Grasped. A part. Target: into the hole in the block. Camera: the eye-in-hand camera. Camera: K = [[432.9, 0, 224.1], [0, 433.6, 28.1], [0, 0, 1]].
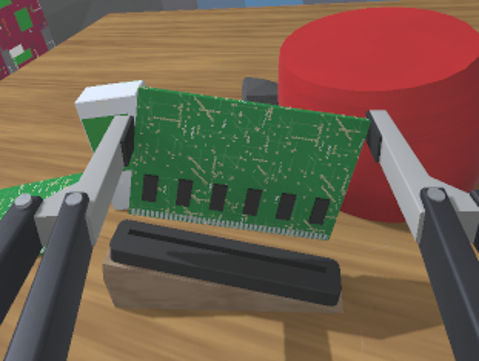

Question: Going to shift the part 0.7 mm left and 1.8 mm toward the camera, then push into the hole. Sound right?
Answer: Not yet. Tilt the part's back end 4° left, pivoting on its leading end. Turn it 7° clockwise, as seen from its back end. Then make that move, and guide it straight in.
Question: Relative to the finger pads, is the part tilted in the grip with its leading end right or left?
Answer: left
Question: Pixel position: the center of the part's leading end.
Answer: [229, 226]
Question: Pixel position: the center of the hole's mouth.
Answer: [225, 250]
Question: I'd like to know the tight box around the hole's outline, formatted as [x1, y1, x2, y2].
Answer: [129, 229, 324, 272]
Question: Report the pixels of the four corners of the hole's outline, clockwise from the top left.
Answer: [131, 229], [324, 266], [324, 272], [129, 234]
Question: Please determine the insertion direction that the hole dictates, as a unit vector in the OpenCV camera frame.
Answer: [-0.08, 0.91, 0.41]
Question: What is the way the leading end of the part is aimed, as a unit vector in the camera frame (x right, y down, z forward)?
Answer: [-0.15, 0.90, 0.42]
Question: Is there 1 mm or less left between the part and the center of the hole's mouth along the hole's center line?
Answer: no
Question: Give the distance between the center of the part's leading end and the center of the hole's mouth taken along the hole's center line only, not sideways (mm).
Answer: 12.5
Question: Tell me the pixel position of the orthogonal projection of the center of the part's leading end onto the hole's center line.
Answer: [227, 229]
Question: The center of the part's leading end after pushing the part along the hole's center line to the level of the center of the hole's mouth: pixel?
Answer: [227, 247]
